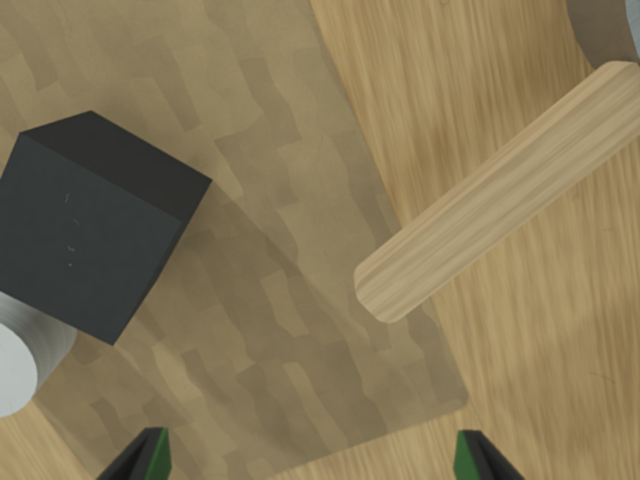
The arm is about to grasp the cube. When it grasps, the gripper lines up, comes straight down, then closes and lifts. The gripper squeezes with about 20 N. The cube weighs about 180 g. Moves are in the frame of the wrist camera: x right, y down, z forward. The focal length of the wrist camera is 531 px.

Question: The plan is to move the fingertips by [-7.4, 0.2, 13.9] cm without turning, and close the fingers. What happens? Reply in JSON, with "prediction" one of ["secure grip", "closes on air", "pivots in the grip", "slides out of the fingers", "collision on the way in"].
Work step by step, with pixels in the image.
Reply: Open fingertips: [89, 327] and [204, 328]
Their height above the table: 2.8 cm
Way in: clear.
Between the pads: nothing. They close 0.5 cm to the side of it.
Answer: {"prediction": "closes on air"}
